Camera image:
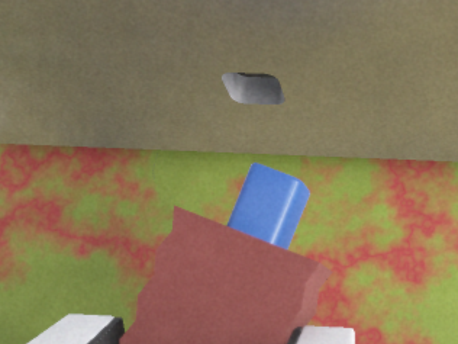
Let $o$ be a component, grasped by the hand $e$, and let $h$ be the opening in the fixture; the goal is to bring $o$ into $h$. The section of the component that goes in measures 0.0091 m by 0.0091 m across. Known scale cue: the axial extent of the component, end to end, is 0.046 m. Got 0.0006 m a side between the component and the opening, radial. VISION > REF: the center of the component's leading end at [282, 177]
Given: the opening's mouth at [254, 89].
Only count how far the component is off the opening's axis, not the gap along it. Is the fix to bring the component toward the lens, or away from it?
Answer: Away from the lens, 8.8 mm.

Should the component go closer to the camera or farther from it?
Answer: Farther

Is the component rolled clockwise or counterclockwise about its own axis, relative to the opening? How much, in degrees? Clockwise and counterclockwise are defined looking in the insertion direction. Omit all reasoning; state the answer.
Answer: 1.5° counterclockwise

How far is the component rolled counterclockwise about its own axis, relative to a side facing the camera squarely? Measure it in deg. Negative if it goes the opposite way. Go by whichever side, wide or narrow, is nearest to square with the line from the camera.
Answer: 18.6

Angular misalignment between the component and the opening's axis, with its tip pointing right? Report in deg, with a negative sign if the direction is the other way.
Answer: 16.0

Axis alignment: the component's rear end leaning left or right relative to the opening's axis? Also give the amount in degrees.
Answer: 16.0° left

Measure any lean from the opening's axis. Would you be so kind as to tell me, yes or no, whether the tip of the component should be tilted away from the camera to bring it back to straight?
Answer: Yes

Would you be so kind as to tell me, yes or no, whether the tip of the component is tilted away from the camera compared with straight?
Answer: No

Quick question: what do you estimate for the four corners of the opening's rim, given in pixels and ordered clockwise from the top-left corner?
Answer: [218, 72], [276, 74], [287, 105], [233, 103]

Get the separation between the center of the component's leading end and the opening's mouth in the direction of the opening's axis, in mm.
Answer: 20.0

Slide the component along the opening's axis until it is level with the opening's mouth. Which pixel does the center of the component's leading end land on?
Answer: [292, 68]
